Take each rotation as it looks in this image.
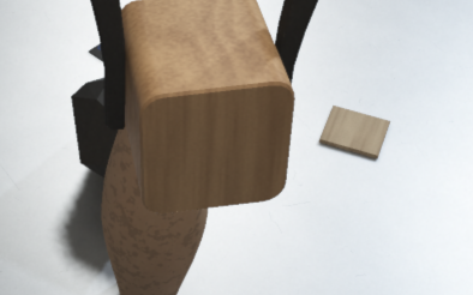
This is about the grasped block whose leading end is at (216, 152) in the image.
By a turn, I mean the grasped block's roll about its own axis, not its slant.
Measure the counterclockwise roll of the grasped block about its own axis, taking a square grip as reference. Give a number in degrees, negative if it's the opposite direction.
3
